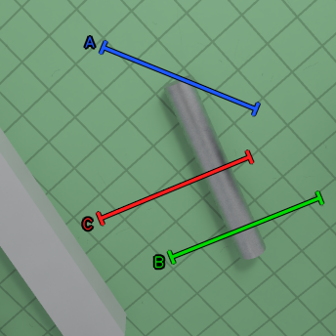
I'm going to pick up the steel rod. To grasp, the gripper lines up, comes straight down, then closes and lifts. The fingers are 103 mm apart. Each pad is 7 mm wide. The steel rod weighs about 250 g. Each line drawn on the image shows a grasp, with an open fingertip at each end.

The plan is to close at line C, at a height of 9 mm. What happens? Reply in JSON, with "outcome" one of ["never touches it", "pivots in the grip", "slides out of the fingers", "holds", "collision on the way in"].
{"outcome": "holds"}
